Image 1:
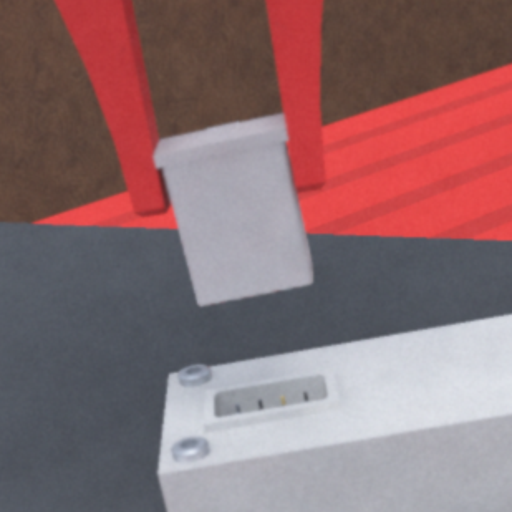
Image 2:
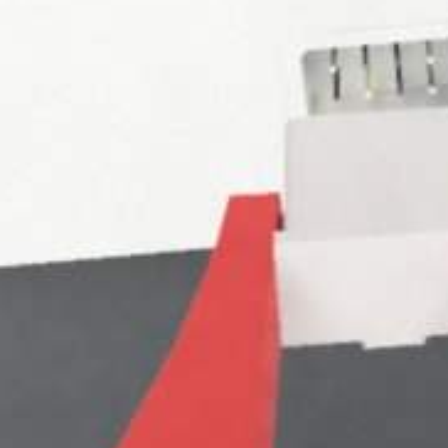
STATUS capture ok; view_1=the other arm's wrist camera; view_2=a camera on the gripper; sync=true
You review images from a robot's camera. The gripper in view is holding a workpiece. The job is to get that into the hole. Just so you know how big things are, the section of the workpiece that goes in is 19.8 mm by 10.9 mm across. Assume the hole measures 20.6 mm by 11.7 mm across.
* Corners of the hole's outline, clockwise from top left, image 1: (214, 392), (324, 373), (328, 398), (213, 418)
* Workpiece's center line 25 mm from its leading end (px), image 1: (222, 139)
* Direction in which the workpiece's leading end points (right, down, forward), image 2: [-0.08, -0.36, 0.93]
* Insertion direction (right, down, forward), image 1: [0.16, 0.87, 0.47]
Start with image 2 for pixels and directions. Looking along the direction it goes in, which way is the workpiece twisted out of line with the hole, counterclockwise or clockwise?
It's twisted 3° clockwise out of line.
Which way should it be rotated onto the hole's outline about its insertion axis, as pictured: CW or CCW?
CCW
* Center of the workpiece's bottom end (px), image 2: (375, 153)
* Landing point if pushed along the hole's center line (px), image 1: (277, 398)
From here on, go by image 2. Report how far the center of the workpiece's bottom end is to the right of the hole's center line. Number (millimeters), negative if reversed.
-1.4
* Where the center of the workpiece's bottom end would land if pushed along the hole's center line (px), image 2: (372, 72)
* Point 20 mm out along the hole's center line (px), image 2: (387, 161)
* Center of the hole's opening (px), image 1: (270, 395)
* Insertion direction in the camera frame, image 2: [-0.04, -0.37, 0.93]
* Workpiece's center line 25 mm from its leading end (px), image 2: (391, 282)
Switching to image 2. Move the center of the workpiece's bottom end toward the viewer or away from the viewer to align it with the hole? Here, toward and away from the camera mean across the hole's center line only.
Away
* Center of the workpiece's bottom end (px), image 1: (256, 285)
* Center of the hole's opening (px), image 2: (383, 84)
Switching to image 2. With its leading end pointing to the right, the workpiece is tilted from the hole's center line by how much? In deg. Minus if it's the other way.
-2
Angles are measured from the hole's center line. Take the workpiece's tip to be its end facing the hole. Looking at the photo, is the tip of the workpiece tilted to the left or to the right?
To the left.
